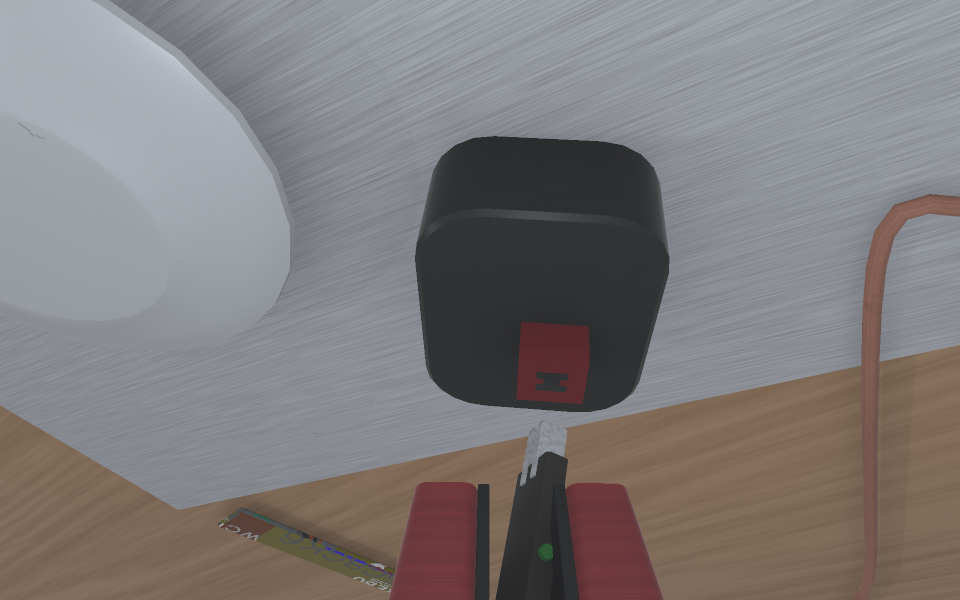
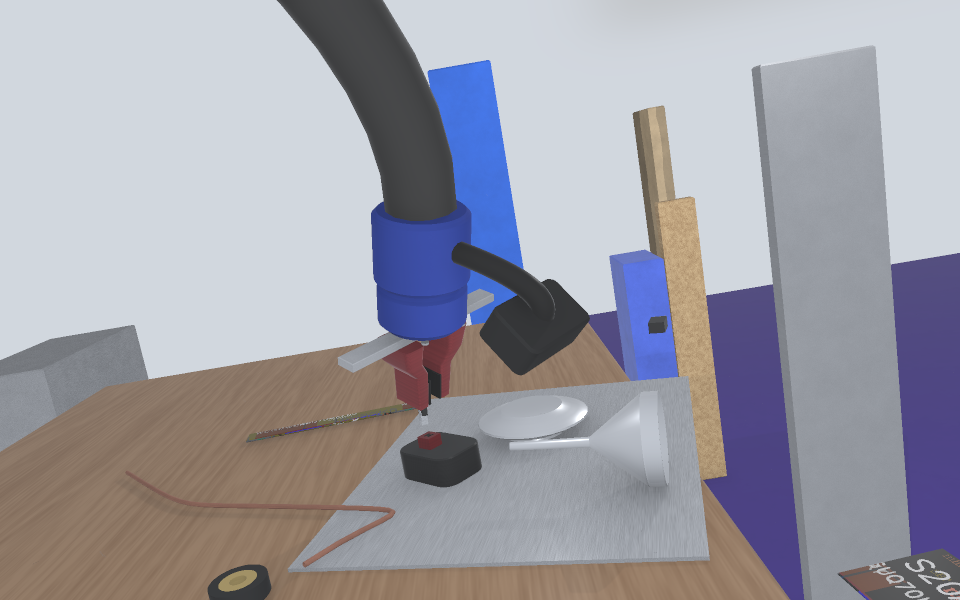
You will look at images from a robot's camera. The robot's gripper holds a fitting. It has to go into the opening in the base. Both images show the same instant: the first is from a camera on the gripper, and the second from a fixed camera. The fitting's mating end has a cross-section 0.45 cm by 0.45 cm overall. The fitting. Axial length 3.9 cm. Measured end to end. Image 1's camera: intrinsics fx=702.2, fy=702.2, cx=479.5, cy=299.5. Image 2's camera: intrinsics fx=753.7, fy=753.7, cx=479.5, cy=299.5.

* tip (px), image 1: [548, 430]

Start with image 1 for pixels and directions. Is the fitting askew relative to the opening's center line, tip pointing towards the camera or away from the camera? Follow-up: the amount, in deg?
0.0 degrees
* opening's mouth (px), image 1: [551, 382]
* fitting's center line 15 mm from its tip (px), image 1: [534, 517]
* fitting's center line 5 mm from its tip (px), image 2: [423, 416]

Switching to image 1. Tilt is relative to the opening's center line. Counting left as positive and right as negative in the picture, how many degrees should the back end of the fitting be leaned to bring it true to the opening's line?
-6.1°

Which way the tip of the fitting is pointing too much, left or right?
It points too much to the right.
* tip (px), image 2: [424, 424]

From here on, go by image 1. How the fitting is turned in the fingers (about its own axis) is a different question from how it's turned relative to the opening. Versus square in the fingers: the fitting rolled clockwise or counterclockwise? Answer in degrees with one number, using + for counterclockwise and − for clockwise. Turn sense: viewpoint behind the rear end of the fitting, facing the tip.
-25.2

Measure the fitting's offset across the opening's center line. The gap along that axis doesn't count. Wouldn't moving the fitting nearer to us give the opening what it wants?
Yes
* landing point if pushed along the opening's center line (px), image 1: [549, 391]
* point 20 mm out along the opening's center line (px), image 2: [423, 407]
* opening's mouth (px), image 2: [428, 435]
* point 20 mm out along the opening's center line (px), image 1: [548, 493]

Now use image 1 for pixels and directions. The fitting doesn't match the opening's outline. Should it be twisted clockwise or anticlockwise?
anticlockwise

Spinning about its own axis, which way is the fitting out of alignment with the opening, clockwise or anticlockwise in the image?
It's out clockwise.
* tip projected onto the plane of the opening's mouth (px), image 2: [426, 434]

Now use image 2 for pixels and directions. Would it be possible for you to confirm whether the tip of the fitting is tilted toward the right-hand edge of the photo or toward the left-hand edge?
It is tilted toward the left-hand edge.

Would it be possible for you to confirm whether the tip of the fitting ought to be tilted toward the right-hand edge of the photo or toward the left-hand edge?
It ought to be tilted toward the right-hand edge.
